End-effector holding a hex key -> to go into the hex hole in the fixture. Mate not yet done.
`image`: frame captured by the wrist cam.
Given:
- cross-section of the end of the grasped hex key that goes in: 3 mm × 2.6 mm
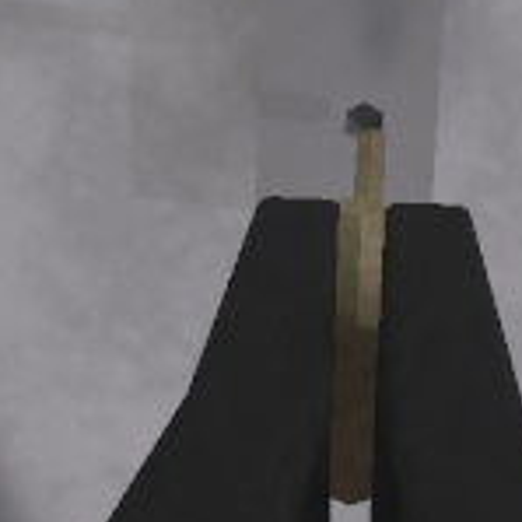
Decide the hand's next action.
Move the hex key 0.9 mm left and 0.6 mm away from the camera. Then push it straight in.
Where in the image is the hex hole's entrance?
(363,122)
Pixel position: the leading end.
(372,141)
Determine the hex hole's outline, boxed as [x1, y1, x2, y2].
[345, 104, 381, 139]
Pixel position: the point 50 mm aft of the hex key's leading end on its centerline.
(352,445)
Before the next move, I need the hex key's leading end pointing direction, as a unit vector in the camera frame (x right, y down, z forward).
[0.07, -0.40, 0.91]
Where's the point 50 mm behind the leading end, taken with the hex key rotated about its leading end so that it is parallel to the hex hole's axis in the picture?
(361,432)
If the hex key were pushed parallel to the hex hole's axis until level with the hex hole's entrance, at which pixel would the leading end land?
(372,116)
